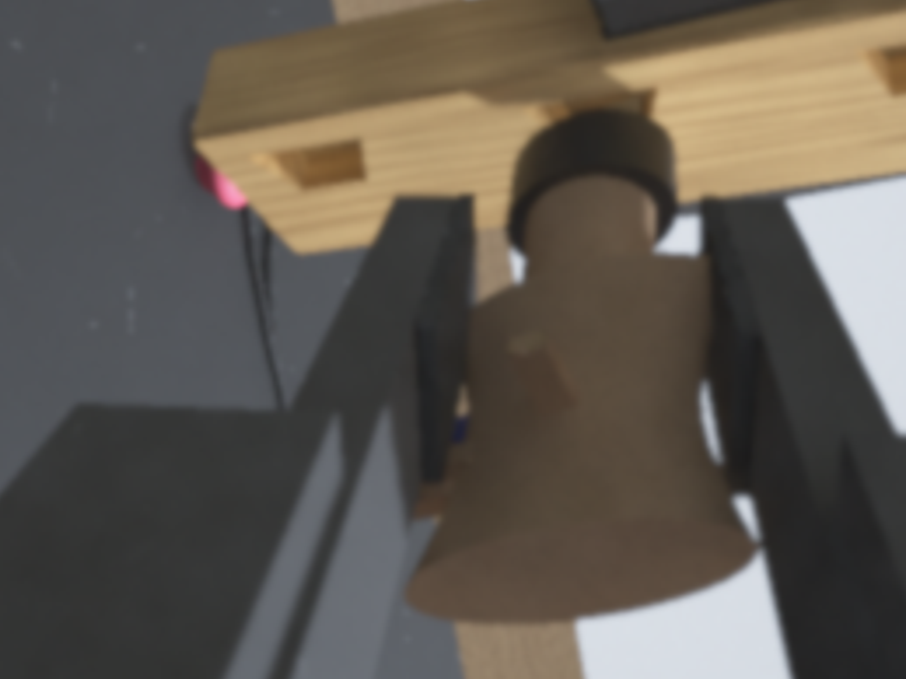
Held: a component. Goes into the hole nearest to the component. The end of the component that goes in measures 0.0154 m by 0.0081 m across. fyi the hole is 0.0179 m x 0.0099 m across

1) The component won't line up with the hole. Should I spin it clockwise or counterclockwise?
Spin it 6° clockwise.

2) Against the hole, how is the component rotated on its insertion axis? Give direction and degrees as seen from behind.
Anticlockwise 6°

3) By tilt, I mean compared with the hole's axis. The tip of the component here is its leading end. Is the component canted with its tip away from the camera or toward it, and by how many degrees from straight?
Tip away from the camera, 21°

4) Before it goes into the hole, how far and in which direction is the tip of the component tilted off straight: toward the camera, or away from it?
21° away from the camera
